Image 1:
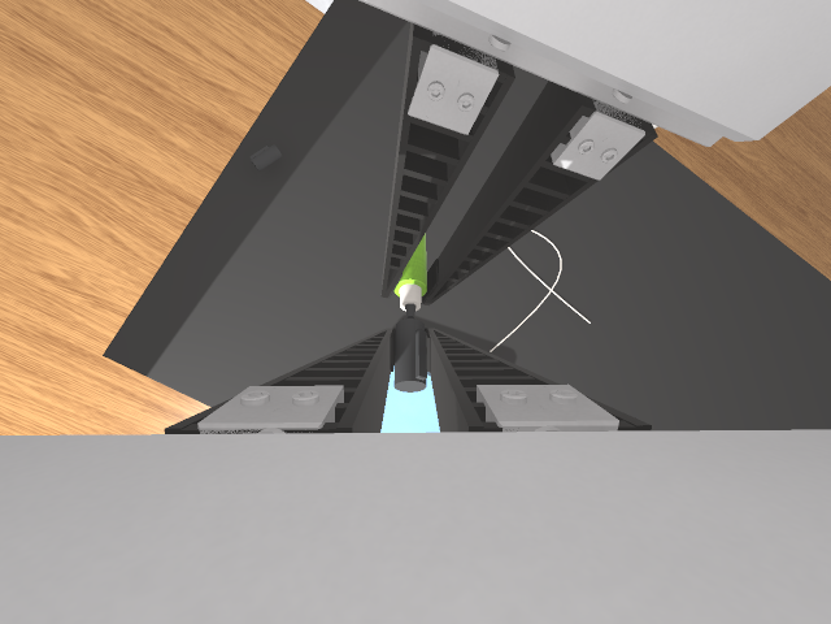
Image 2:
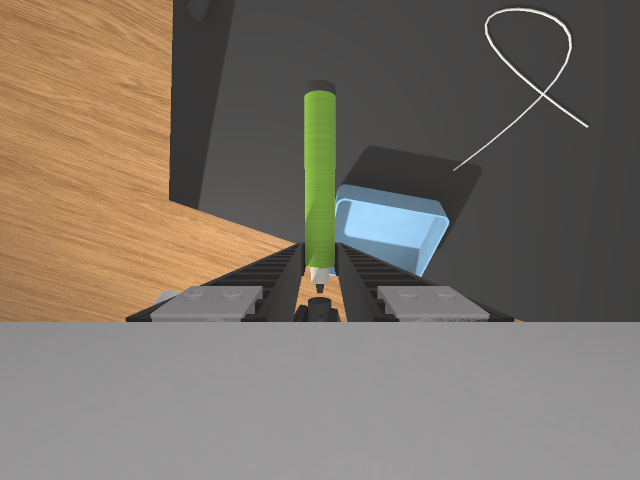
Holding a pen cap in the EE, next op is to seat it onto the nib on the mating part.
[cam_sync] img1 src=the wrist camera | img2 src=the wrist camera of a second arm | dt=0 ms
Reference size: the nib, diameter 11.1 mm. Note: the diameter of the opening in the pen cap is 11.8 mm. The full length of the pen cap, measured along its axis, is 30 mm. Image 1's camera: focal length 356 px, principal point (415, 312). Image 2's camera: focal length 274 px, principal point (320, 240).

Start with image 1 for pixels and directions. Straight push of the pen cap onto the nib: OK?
Yes. It's lined up and straight, so guide it straight on.
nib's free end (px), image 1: (410, 317)
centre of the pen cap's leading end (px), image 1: (410, 325)
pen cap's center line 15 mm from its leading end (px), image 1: (410, 354)
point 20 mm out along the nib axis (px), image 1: (410, 356)
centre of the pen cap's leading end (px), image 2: (319, 300)
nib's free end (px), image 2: (319, 292)
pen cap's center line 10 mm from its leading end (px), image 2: (319, 317)
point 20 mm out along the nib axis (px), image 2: (319, 326)
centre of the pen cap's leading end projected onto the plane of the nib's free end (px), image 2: (319, 292)
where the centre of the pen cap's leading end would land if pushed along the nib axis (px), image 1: (410, 317)
